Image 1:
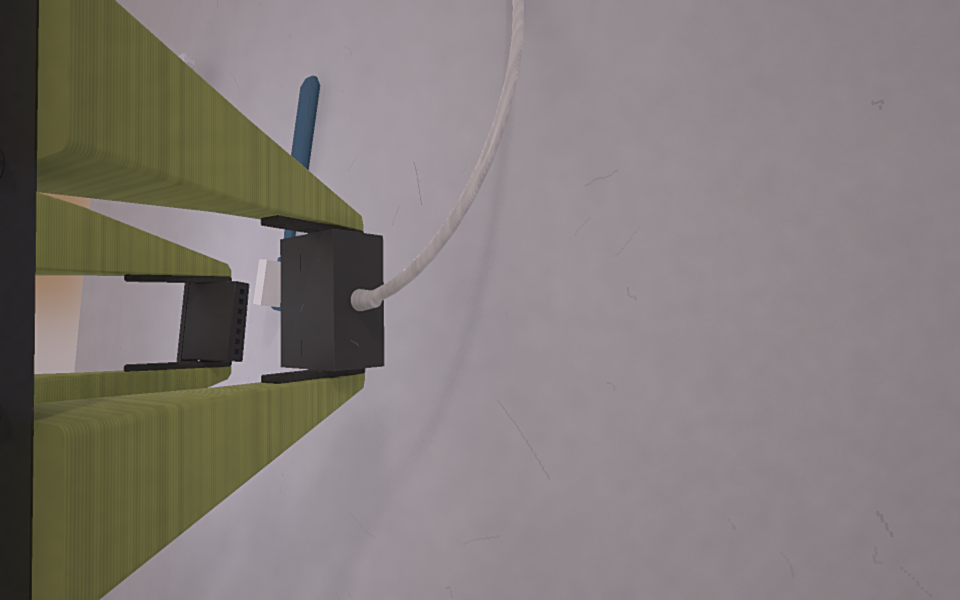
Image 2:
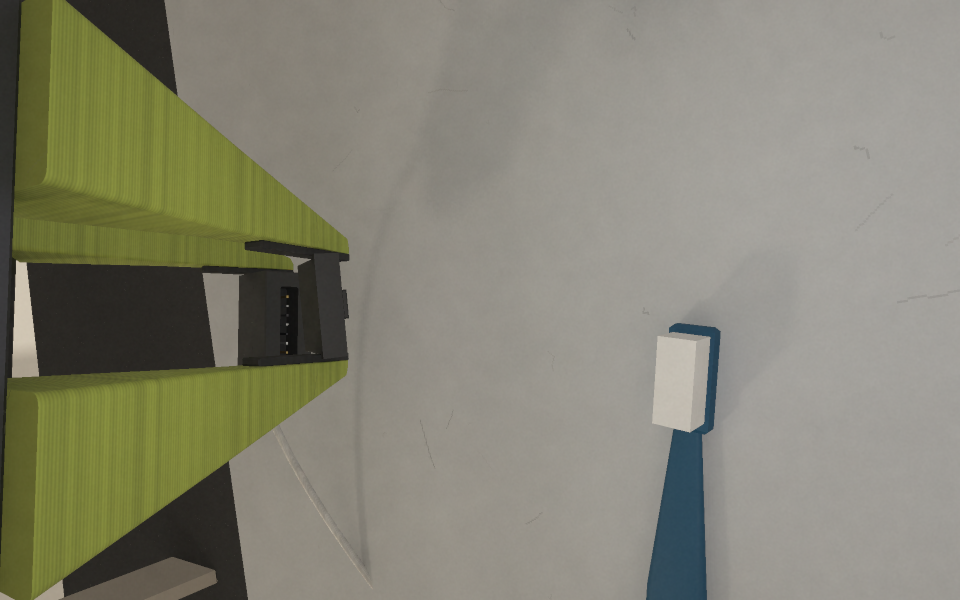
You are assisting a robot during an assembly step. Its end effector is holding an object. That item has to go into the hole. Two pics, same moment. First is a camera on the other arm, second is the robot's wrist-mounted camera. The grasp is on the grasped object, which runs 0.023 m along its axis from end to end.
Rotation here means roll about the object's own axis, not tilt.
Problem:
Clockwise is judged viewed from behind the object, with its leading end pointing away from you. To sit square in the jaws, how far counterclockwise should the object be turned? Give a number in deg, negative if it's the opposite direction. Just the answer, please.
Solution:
-6
